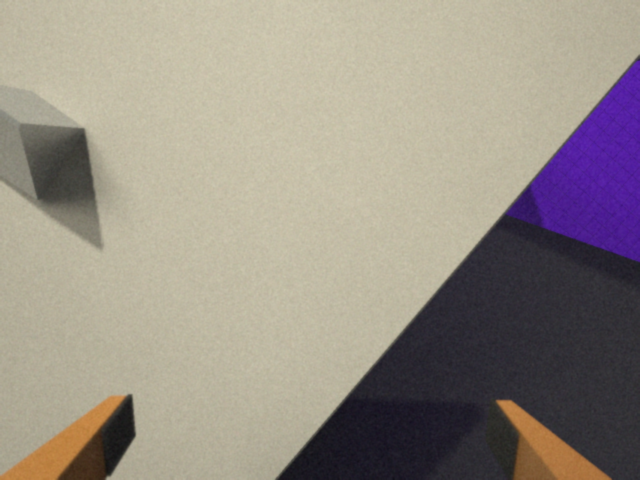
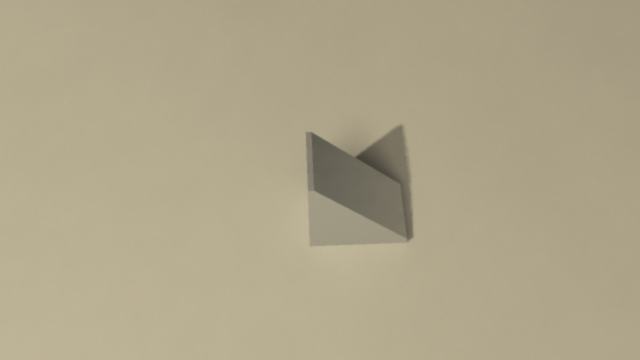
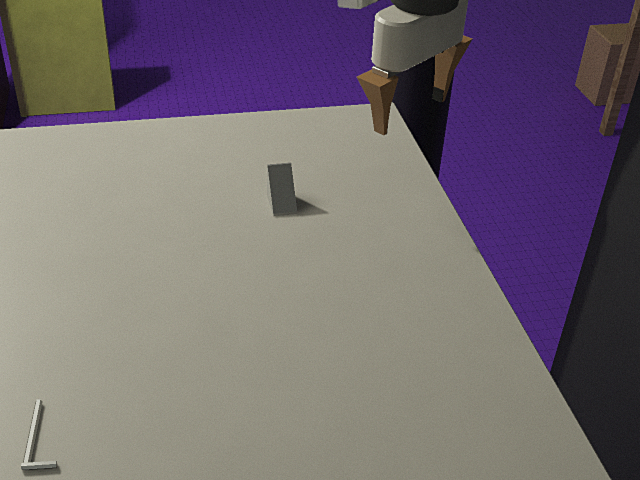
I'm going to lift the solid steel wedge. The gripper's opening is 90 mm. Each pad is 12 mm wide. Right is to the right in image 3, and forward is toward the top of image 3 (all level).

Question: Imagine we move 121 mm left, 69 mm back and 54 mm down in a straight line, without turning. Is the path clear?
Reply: Yes
